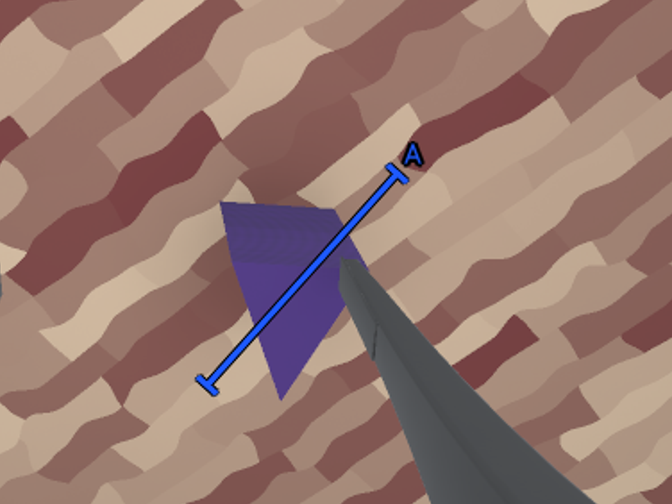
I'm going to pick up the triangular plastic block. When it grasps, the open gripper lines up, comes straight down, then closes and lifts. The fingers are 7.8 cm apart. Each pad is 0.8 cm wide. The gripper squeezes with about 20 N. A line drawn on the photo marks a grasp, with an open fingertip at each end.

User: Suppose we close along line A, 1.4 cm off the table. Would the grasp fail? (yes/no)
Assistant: no
